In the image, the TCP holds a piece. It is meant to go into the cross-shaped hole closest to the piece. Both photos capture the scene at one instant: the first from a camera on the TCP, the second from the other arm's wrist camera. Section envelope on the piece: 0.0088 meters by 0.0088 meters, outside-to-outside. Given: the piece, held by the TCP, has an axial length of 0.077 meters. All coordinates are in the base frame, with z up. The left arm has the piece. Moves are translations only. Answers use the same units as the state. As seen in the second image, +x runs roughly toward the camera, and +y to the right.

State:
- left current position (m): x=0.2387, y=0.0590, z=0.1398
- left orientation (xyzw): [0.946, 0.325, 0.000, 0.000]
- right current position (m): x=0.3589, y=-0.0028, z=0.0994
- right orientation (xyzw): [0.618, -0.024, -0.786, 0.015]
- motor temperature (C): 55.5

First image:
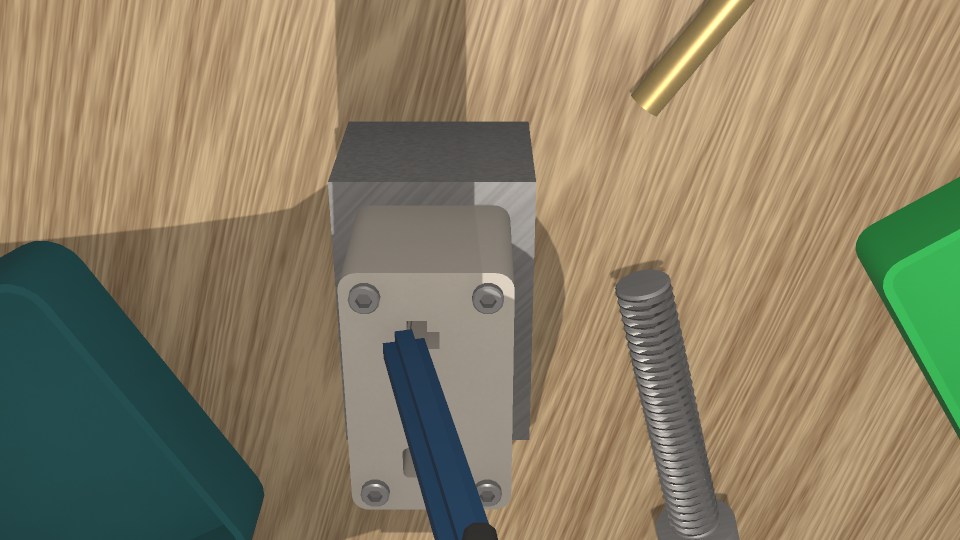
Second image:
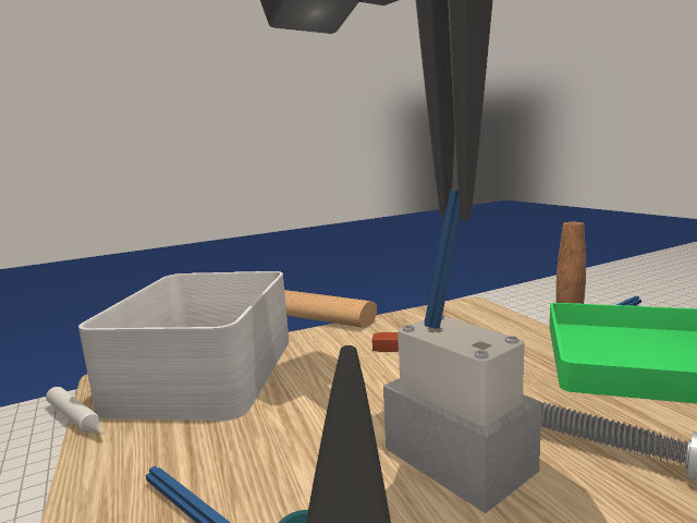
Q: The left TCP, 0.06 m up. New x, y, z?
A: x=0.2387, y=0.0590, z=0.1998
